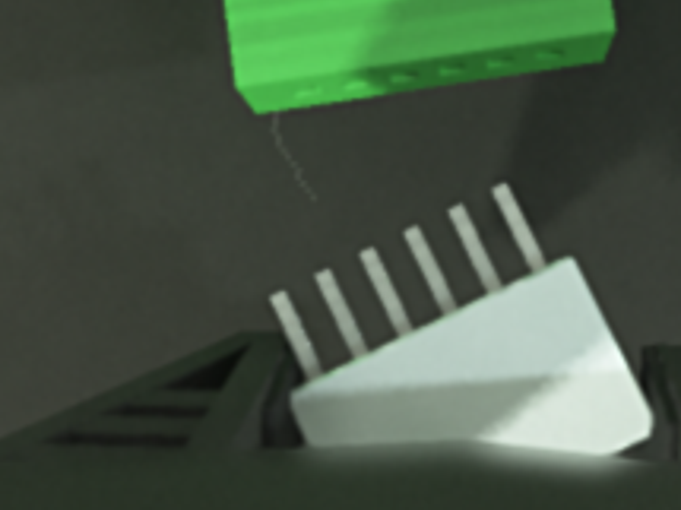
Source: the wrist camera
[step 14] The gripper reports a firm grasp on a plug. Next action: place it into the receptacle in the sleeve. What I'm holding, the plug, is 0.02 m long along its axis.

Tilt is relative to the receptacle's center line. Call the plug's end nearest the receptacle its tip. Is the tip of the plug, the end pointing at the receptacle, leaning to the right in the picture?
No
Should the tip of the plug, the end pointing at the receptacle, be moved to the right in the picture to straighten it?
Yes
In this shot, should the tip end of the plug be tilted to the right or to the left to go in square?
It should be tilted to the right.
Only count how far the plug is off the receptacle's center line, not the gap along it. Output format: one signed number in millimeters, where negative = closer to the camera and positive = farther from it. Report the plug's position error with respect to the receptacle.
2.2
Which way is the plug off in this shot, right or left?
It's off to the left.
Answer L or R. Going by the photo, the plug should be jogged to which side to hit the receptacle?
R
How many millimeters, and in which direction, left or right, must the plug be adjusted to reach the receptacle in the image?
4.6 mm, right
